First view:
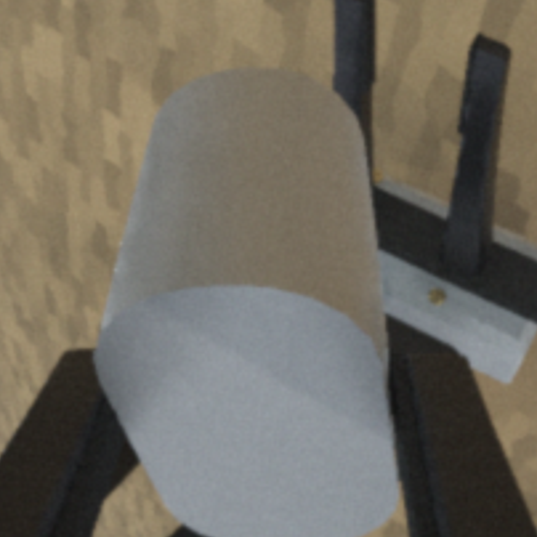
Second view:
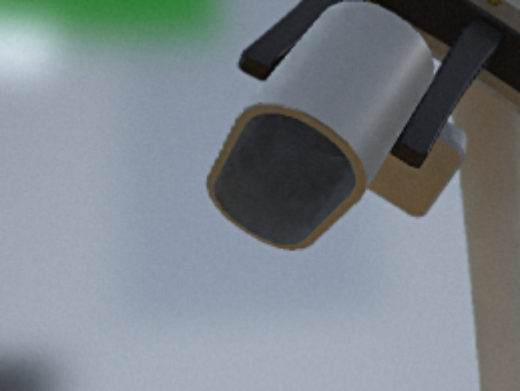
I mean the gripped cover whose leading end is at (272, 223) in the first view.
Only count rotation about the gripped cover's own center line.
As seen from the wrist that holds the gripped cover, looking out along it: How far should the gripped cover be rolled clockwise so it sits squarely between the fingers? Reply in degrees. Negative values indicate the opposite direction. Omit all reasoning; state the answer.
+7.9

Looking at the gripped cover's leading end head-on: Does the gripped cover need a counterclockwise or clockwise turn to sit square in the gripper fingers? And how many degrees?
7.9° counterclockwise

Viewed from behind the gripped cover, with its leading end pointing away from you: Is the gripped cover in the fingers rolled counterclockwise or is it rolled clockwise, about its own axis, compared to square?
counterclockwise

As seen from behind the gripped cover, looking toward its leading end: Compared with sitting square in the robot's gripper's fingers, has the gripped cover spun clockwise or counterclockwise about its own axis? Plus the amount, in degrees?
7.9° counterclockwise

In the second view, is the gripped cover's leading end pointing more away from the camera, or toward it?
toward
